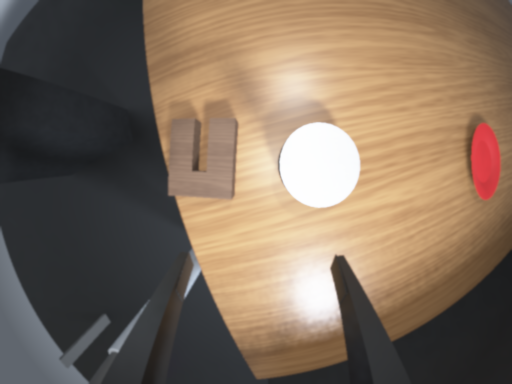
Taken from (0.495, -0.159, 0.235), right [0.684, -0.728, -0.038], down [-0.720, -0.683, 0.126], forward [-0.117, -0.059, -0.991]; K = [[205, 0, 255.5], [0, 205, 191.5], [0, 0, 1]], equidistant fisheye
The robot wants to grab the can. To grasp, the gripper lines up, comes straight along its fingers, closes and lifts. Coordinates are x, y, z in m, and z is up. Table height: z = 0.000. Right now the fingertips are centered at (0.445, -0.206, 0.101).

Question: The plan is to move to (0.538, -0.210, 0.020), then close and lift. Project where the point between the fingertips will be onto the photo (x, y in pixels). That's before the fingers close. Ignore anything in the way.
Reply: (324, 170)

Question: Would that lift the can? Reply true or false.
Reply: true

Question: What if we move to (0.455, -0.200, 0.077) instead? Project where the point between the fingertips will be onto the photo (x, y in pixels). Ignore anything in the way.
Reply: (265, 236)

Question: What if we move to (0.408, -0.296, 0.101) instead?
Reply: (303, 342)
